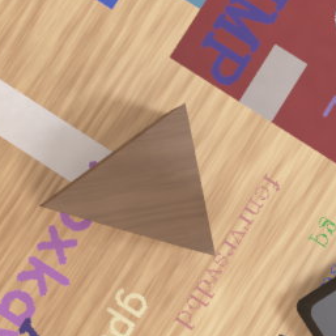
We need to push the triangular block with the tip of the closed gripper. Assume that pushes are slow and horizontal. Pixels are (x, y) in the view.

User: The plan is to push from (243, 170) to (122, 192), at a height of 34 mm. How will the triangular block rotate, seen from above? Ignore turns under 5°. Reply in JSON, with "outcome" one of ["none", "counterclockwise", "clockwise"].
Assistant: {"outcome": "none"}
